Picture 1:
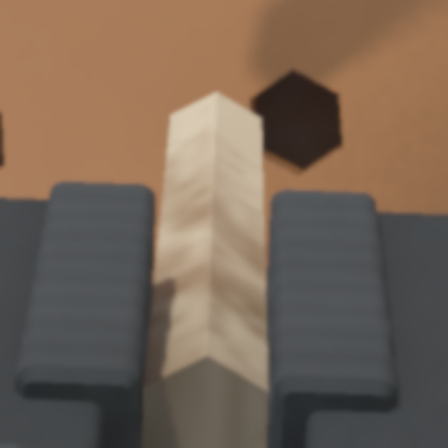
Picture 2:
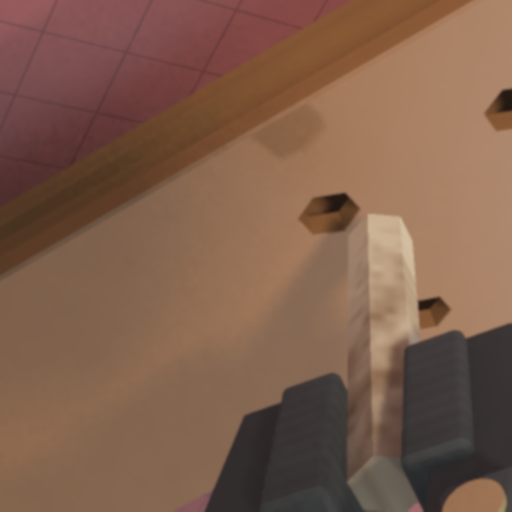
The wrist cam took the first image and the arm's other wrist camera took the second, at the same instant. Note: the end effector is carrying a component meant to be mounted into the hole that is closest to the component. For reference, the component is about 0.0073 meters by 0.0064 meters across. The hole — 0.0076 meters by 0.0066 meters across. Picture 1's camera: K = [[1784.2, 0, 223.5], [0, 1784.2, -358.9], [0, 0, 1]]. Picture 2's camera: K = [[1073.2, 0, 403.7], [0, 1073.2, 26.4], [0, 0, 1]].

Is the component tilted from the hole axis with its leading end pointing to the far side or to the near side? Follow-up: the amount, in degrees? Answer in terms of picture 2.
far side, 15.4 degrees
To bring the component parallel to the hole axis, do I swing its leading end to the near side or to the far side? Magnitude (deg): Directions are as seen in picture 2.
near side, 15.4 degrees
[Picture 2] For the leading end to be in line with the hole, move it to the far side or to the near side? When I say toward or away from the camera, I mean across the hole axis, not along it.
far side
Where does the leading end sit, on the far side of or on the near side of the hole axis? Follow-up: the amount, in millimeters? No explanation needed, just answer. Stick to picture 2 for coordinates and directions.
near side, 2 mm
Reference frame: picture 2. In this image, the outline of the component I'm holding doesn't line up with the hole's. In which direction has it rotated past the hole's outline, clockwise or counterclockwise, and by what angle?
Clockwise, 6.9°.
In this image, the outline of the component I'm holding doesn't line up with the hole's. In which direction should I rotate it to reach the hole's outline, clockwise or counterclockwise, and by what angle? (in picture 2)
Counterclockwise, 6.9°.
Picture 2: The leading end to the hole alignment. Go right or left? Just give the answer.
left
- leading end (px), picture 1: (215, 141)
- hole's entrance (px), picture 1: (296, 122)
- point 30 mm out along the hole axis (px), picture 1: (255, 176)
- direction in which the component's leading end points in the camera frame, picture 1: [0.01, -0.14, 0.99]
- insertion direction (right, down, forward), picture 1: [0.12, 0.16, 0.98]
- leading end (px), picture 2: (380, 238)
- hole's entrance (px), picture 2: (329, 214)
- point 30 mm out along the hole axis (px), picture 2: (392, 437)
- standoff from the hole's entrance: 7 mm
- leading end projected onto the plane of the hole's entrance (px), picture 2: (365, 192)
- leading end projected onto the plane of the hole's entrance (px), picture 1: (227, 130)
